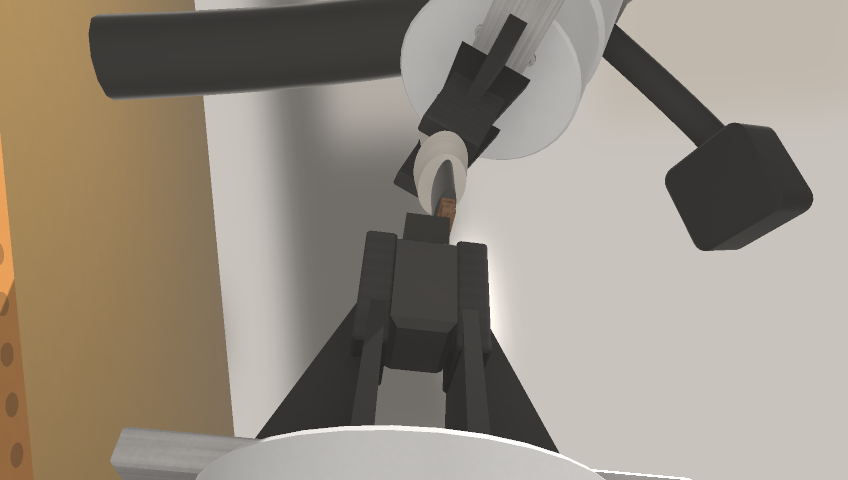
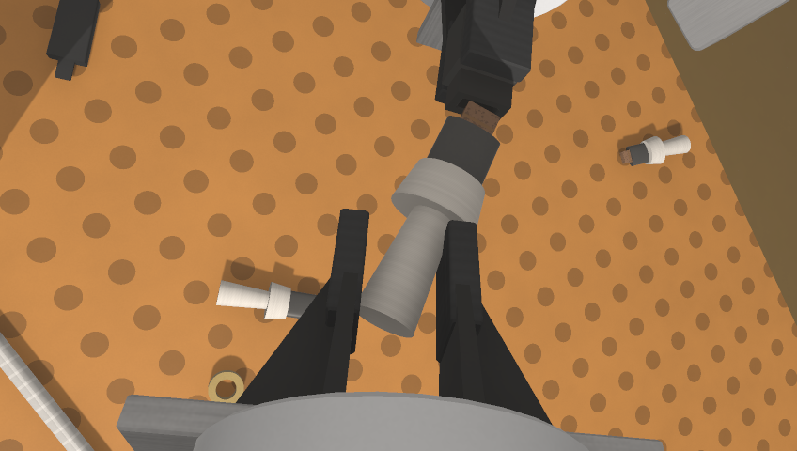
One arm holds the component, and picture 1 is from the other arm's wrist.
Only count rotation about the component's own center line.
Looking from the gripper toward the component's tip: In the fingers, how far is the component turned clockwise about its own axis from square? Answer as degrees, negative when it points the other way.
8.8

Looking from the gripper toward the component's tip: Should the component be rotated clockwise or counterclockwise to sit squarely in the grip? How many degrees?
8.8 degrees counterclockwise

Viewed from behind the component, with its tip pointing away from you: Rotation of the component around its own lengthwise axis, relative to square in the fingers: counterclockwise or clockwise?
Clockwise
